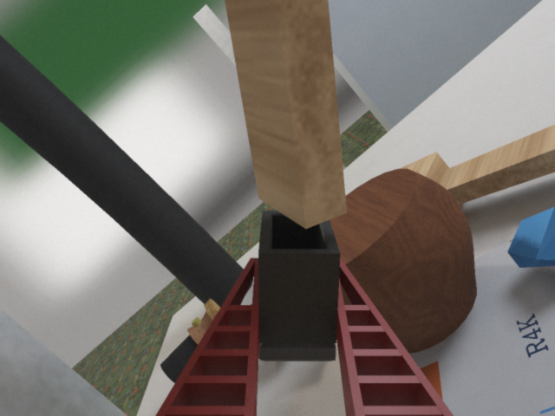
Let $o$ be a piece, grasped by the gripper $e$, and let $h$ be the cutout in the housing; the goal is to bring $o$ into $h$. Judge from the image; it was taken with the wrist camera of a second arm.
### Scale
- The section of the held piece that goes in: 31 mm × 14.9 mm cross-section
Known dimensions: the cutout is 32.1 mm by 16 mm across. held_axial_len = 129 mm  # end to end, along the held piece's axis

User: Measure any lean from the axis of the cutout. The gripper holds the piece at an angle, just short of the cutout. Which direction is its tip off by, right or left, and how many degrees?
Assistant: Right, 8 degrees
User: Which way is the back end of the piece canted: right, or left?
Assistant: It's canted left.
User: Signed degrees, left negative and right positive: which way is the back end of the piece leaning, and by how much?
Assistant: -8°
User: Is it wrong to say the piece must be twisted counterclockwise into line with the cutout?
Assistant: Yes
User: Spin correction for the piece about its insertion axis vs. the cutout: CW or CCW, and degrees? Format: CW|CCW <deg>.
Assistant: CW 28
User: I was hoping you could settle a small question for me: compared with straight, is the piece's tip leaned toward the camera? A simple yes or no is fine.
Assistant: No
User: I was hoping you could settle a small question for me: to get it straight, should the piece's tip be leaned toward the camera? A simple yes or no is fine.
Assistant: Yes
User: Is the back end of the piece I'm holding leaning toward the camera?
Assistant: Yes.
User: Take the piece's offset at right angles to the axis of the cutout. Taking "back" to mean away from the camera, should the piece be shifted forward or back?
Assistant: forward
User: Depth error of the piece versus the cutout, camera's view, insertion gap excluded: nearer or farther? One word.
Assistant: farther
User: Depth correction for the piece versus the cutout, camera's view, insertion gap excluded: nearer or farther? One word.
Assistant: nearer
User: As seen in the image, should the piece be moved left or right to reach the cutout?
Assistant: Left
